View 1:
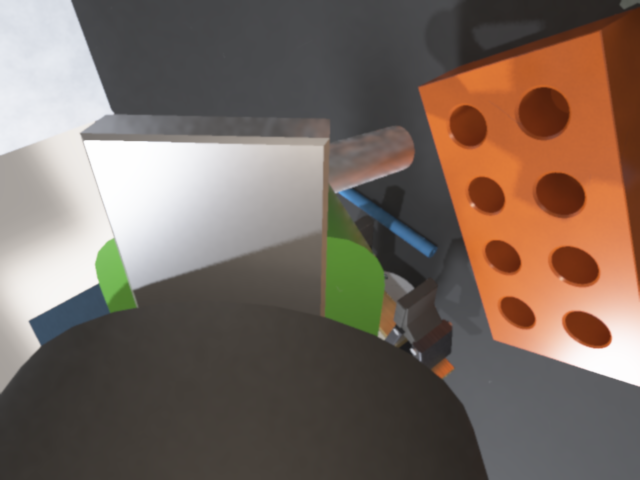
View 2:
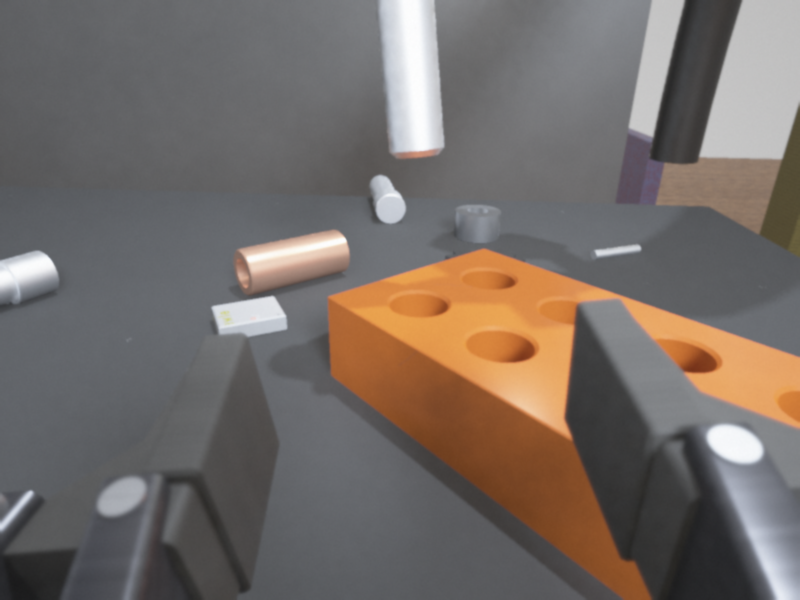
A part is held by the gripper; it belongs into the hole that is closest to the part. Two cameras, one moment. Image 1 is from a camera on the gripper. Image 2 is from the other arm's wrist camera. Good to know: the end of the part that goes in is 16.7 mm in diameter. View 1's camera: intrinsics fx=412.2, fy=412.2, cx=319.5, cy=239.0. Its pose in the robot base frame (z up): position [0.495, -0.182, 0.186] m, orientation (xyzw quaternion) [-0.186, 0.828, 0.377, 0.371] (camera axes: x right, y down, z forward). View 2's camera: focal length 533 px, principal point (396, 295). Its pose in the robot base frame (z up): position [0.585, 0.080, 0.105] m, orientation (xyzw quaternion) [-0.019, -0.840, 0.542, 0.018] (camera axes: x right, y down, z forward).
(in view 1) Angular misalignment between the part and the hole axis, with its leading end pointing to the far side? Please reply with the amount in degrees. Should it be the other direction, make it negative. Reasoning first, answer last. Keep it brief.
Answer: Leading end at (401, 146)
30 mm back along its center line: (340, 165)
If it were straight, that would be at (344, 180)
The difference has a component of 2.6 px to the near side
At about 1.6 px/mm, that's 2.6 / 1.6 = 1.6 mm
Its tail end leans asin(1.6 / 30) = 3° that way, so its leading end points to the far side
Answer: 3
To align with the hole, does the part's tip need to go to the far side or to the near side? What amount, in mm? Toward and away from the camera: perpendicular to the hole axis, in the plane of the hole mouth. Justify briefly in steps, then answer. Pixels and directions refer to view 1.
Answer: View 1: leading end at (401, 146), hole at (466, 127)
View 2: leading end at (417, 156), hole at (419, 302)
Let g be the gap along the axis, d the offset away from view 1's camera, and s the offset downward in view 1
s ≈ -6.6 mm
In view 1 it looks 23.0 mm out along the axis: 0.64 g + 0.77 d + 0.02 s = 23.0
In view 2 it looks 44.9 mm out along the axis: 0.91 g - 0.37 d - 0.22 s = 44.9
Solving: g = 44.8 mm, d = -7.2 mm
Answer: 7.2 mm to the far side
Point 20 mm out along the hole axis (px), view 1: (438, 144)
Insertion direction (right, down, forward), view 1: [0.75, -0.49, 0.44]
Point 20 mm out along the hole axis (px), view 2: (420, 244)
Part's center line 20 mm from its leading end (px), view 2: (411, 86)
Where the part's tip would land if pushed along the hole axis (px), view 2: (413, 290)
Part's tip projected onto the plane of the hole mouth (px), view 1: (471, 106)
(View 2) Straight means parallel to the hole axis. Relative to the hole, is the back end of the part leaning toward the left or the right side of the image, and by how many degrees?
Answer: Toward the left side, 6 degrees
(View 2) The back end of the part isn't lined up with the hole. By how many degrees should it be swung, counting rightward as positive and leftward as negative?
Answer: +6°
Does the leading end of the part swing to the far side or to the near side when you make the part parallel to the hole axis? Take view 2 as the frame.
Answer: Far side
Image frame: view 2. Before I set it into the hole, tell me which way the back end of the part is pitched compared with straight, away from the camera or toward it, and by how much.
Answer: Away from the camera by 8°
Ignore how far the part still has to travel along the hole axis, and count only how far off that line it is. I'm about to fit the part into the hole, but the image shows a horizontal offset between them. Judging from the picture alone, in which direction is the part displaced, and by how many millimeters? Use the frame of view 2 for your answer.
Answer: Left, 1.8 mm.
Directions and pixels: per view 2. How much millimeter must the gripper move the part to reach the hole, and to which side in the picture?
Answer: 1.8 mm to the right
